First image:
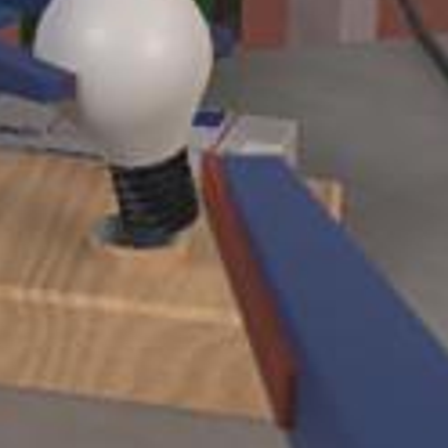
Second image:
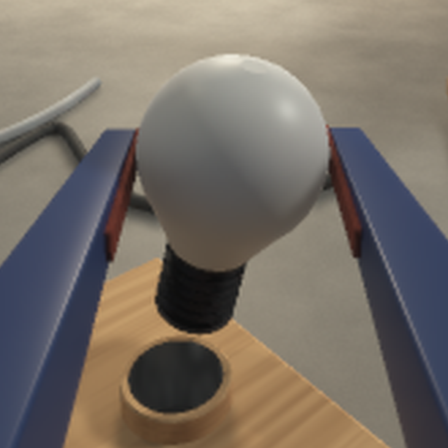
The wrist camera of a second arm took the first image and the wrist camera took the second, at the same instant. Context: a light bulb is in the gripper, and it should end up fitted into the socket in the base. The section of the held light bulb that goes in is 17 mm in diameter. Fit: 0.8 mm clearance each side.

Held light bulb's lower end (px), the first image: (162, 219)
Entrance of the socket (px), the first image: (137, 230)
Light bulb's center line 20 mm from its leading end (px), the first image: (141, 134)
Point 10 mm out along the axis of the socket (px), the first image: (138, 187)
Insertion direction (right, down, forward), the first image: [0.01, 0.97, 0.23]
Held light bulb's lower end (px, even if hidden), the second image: (193, 304)
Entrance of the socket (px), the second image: (176, 374)
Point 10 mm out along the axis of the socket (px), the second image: (174, 331)
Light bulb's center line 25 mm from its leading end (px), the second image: (218, 207)
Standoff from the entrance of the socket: 7 mm
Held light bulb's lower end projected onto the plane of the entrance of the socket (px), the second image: (194, 333)
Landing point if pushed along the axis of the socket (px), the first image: (161, 251)
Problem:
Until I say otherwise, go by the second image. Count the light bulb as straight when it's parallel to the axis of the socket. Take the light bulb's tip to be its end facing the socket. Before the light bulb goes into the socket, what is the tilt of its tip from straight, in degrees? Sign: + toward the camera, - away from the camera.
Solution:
-7°
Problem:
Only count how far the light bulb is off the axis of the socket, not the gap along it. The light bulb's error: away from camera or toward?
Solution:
Away from the camera.
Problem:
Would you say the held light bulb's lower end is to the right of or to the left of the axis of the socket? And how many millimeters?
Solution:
Right, 4 mm
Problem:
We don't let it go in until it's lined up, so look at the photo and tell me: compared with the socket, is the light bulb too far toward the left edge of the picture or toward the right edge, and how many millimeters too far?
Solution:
Toward the right edge, 4 mm
